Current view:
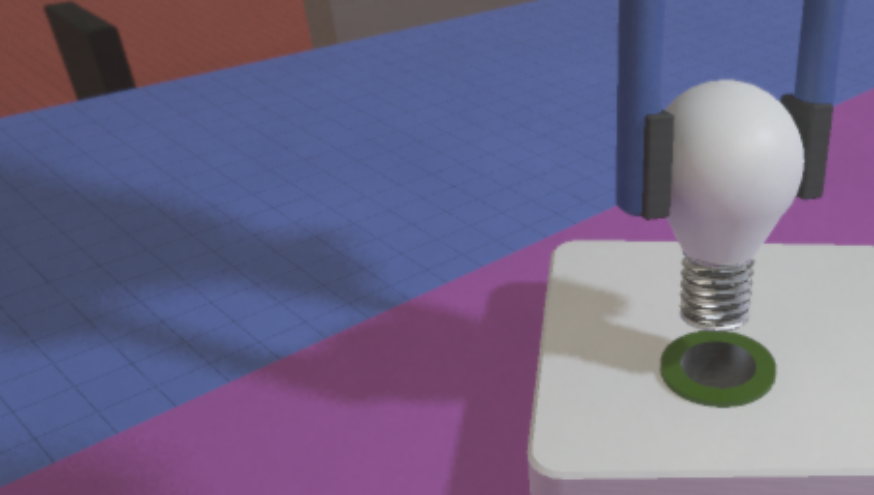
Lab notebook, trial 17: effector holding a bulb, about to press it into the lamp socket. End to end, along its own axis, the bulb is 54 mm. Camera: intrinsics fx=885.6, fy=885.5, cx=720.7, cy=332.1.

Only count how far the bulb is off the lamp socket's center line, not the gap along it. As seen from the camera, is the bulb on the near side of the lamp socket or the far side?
far
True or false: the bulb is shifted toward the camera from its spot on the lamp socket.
False
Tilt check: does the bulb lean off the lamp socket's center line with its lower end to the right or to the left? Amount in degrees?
1 degree right
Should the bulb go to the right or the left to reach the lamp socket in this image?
The right
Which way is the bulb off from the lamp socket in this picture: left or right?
left
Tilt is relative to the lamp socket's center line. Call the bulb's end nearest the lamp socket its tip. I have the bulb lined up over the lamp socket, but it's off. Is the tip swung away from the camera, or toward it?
Toward the camera.
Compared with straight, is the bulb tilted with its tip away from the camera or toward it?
It's tilted with its tip toward the camera.
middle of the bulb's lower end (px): (714, 317)
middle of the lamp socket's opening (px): (718, 364)
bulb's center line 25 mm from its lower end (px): (721, 216)
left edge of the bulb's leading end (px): (681, 314)
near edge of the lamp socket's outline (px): (716, 388)
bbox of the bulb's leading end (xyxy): [681, 304, 746, 331]
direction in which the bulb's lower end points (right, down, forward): [-0.07, 0.90, 0.44]
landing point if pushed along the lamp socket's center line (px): (710, 359)
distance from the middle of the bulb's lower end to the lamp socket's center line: 2.5 mm
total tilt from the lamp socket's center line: 10 degrees
